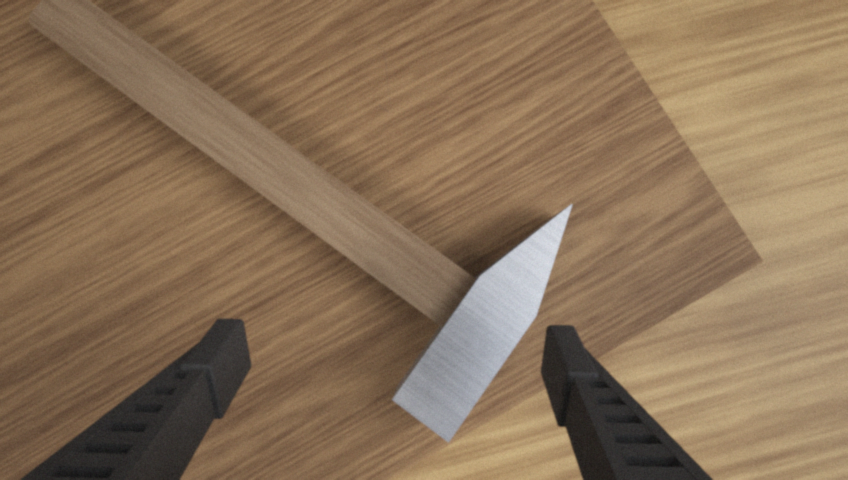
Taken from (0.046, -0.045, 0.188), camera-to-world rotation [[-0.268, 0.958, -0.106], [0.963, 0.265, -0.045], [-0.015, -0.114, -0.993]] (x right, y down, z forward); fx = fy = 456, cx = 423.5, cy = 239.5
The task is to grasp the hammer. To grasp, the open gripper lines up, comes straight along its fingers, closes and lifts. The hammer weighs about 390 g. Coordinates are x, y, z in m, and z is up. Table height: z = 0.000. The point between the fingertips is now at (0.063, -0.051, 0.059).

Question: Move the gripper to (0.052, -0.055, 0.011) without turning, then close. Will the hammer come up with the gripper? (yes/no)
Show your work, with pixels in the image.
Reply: Open fingertips: (297, 297) and (509, 301)
Their height above the table: 0.011 m
Way in: a finger hits the hammer at (517, 341).
Answer: no

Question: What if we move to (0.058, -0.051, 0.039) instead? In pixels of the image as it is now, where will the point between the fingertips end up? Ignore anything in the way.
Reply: (404, 323)

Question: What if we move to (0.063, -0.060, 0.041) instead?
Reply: (371, 331)

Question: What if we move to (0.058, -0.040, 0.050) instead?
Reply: (436, 336)

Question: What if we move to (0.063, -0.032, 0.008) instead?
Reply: (451, 344)

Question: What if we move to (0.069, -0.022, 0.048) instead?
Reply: (485, 386)

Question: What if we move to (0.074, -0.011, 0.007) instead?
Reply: (496, 387)
